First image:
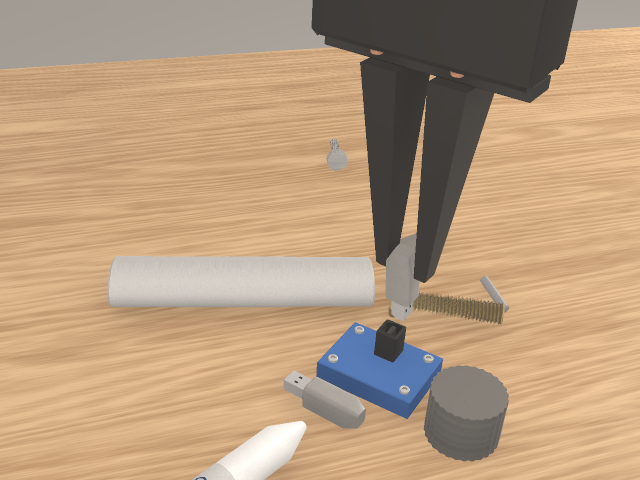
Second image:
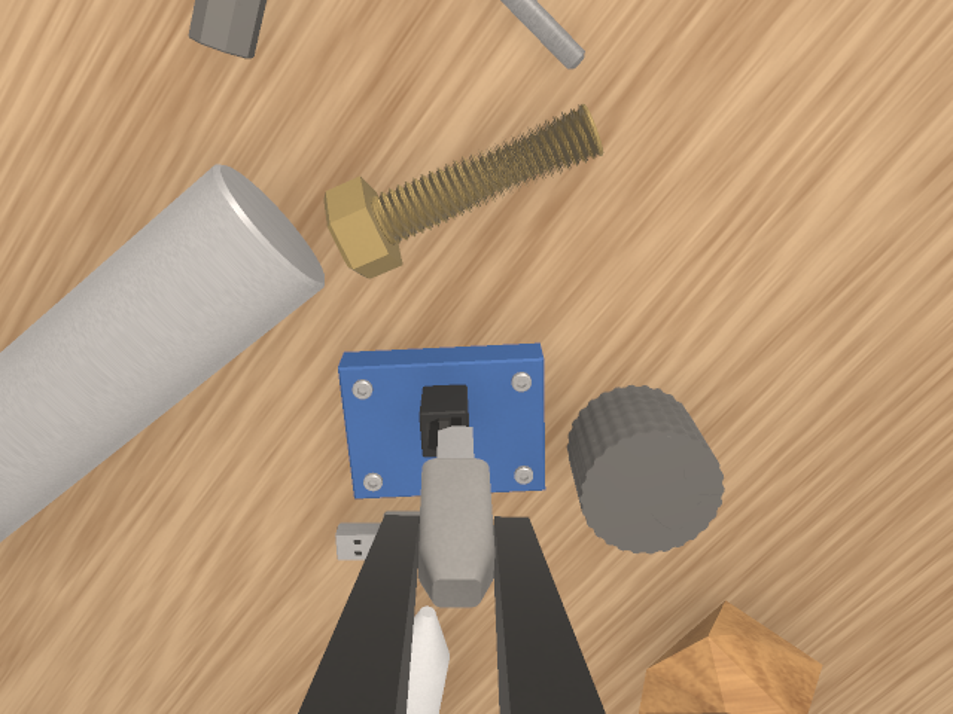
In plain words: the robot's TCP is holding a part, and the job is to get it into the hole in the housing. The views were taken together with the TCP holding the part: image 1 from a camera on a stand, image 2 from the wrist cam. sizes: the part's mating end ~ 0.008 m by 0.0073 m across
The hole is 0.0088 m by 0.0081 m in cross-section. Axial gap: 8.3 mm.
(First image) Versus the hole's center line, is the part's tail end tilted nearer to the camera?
Yes
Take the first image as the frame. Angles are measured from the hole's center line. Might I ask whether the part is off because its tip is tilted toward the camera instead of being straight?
No
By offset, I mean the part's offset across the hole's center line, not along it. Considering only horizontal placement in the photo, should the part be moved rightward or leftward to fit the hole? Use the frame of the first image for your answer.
It should be moved leftward.
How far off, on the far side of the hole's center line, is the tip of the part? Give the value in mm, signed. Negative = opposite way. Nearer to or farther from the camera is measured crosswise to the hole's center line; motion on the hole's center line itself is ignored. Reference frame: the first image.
1.9
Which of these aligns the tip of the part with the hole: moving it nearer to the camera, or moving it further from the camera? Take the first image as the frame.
Nearer
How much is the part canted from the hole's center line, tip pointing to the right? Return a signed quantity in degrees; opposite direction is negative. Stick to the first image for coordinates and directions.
3
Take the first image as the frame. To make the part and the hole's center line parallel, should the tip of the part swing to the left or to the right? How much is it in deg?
Left, 3°
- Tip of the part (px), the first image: (401, 313)
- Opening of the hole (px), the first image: (391, 328)
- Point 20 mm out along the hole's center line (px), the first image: (395, 294)
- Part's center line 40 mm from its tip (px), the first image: (404, 251)
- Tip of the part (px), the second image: (454, 440)
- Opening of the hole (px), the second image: (444, 435)
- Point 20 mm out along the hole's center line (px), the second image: (441, 483)
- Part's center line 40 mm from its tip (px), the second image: (456, 592)
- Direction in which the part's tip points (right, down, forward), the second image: [-0.03, -0.54, 0.84]
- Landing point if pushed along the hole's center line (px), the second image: (455, 422)
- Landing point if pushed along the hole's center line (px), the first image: (399, 327)
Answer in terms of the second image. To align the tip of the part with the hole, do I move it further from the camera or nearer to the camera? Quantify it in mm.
Further, 3.4 mm
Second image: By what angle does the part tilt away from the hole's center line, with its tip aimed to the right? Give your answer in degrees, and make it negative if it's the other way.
-2
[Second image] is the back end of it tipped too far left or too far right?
right
